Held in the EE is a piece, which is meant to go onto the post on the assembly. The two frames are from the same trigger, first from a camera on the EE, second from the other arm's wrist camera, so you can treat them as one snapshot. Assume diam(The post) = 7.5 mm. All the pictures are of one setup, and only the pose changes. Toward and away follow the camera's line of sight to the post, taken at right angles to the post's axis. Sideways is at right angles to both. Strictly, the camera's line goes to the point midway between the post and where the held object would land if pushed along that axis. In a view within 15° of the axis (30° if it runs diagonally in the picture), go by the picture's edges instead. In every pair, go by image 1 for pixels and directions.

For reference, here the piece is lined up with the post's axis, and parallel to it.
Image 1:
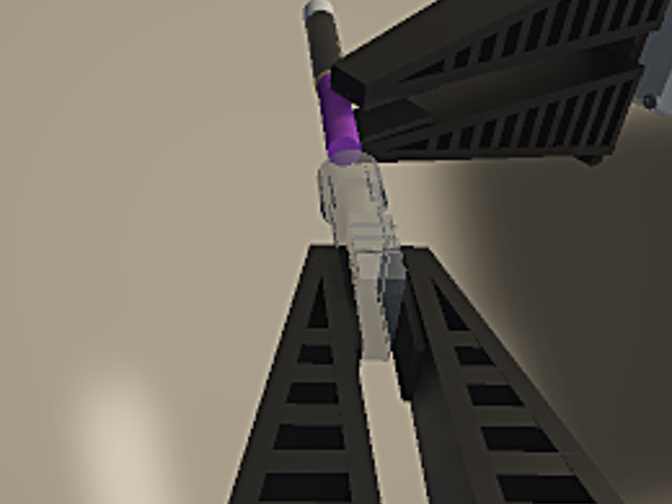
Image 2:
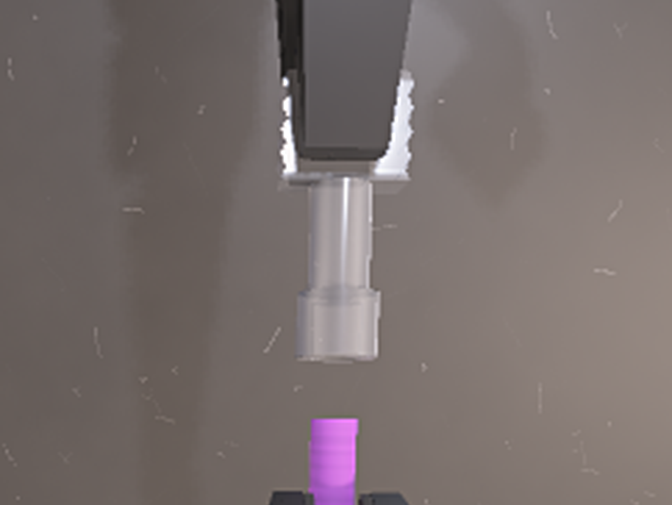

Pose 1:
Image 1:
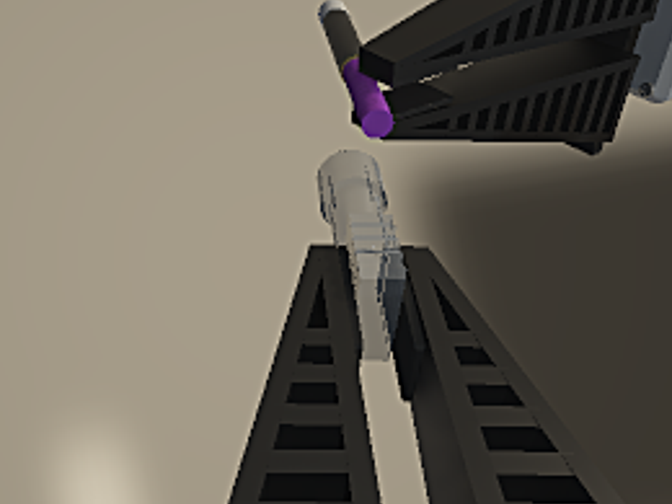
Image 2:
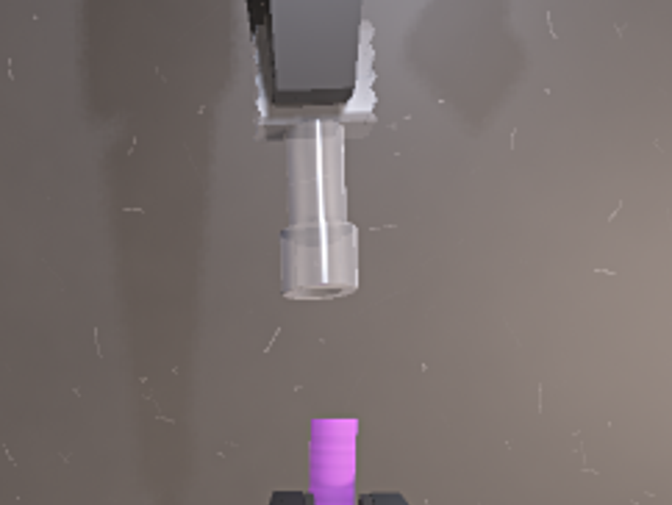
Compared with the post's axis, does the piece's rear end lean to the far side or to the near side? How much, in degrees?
2° to the far side
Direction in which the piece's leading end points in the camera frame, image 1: [-0.02, -0.63, 0.78]
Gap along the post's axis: 21.9 mm

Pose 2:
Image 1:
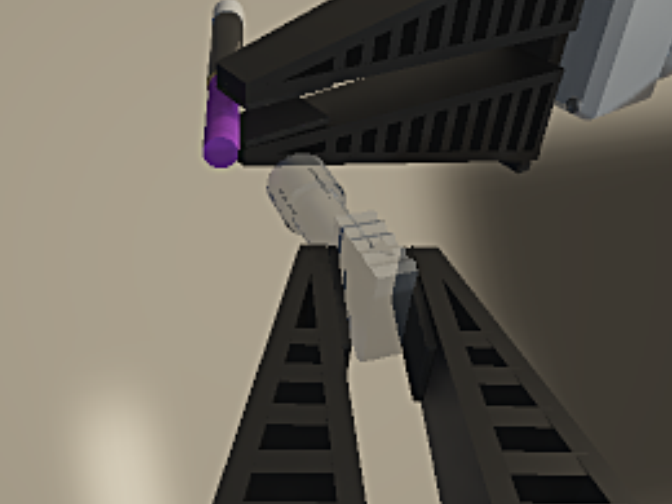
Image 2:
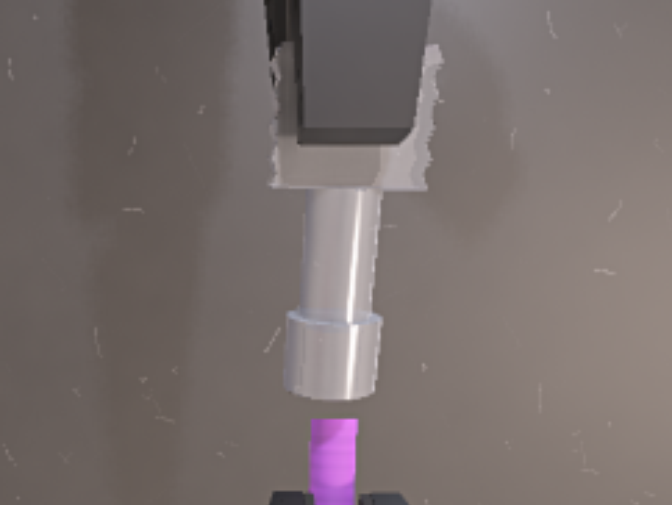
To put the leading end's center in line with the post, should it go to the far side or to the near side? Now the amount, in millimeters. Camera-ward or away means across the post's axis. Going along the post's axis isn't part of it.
4.4 mm to the near side
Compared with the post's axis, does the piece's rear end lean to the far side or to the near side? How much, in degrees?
1° to the far side
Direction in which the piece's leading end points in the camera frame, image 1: [-0.33, -0.59, 0.74]
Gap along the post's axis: 4.4 mm

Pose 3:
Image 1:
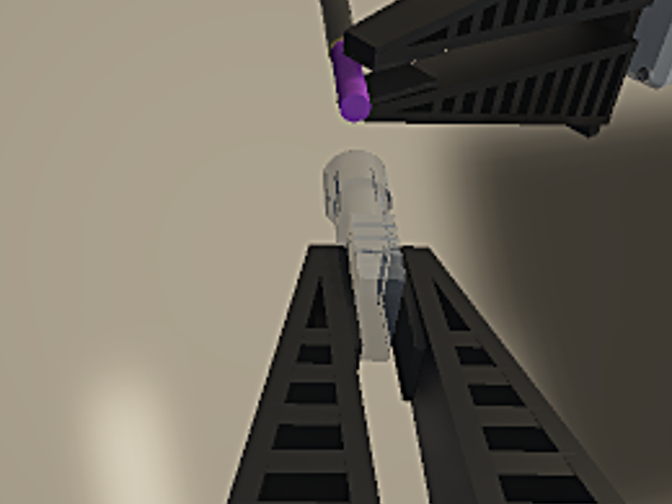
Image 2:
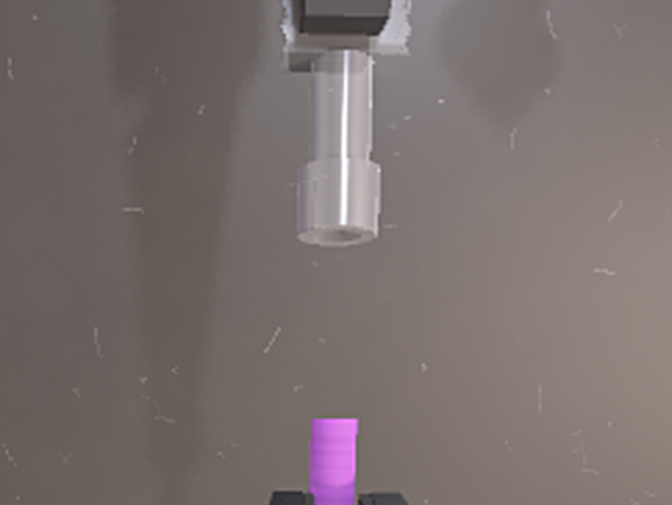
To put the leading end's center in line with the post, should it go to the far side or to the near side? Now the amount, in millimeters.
0.8 mm to the far side
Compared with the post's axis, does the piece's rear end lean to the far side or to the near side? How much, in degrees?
0°
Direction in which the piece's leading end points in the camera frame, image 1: [0.01, -0.63, 0.78]
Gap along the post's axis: 29.9 mm
